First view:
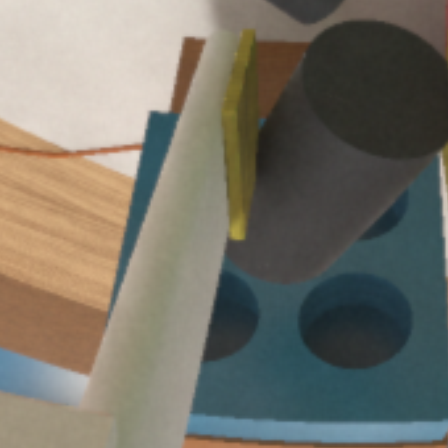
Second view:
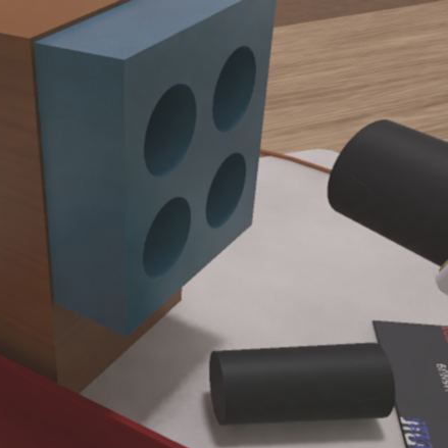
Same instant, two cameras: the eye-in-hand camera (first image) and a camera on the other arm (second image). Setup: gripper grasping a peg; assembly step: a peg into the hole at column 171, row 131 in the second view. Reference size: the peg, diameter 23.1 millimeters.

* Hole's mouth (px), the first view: [355, 320]
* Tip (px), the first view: [278, 225]
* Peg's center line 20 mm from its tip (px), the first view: [315, 179]
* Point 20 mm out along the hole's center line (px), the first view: [356, 290]
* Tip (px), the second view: [365, 168]
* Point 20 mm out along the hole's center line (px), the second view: [245, 150]
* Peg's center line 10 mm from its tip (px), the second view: [403, 185]
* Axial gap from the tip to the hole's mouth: 43 mm
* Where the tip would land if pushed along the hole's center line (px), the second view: [199, 127]
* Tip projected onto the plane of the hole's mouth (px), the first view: [290, 301]
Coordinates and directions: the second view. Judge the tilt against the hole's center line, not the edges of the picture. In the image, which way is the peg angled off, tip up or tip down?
Tip up
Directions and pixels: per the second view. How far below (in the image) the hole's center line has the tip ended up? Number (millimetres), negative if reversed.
-3
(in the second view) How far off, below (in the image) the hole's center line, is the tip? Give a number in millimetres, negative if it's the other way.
-3
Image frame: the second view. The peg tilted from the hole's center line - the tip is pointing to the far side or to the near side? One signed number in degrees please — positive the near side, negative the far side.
-17
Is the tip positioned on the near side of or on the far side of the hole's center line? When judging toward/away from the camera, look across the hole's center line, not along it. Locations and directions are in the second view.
Far side
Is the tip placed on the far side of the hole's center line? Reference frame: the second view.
Yes
